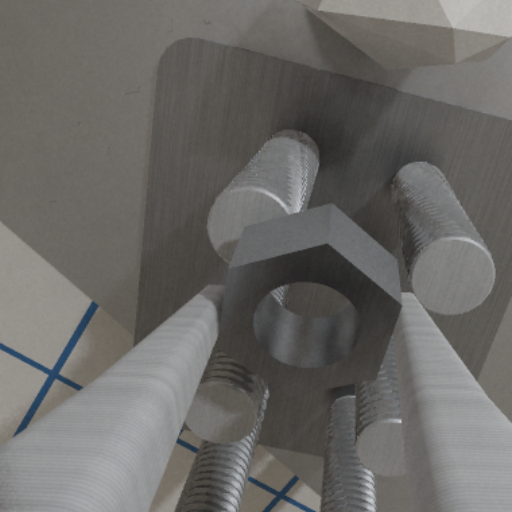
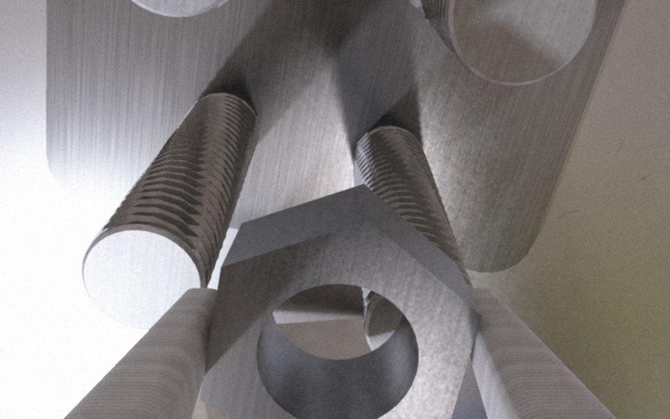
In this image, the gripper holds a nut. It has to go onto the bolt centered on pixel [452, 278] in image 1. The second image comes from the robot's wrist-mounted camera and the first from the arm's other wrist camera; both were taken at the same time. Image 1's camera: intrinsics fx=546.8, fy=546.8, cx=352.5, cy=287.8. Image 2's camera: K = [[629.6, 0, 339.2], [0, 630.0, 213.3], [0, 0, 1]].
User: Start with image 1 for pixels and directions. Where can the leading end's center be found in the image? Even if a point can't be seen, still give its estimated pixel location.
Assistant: (313, 279)

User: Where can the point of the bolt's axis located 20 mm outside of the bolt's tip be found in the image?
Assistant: (468, 320)

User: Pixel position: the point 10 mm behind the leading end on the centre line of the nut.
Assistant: (309, 306)

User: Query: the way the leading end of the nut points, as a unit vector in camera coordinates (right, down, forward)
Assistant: [0.01, -0.54, 0.84]

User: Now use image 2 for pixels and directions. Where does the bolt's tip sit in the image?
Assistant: (142, 281)

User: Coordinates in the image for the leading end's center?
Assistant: (338, 300)

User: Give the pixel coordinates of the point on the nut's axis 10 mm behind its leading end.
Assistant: (337, 331)

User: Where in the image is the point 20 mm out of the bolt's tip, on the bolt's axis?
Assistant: (98, 364)

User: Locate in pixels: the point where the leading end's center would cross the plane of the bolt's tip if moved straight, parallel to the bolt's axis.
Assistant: (338, 283)

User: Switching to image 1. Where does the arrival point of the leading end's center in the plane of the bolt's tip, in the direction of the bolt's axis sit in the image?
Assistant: (315, 271)

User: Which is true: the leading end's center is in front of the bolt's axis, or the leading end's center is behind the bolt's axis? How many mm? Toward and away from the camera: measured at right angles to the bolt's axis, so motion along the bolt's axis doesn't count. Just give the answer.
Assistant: 5.1 mm in front

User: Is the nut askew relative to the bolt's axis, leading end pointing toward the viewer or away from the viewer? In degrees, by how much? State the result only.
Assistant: 8.0° toward

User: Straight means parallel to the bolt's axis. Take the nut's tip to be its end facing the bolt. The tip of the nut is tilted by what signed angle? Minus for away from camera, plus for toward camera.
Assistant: +8.0°
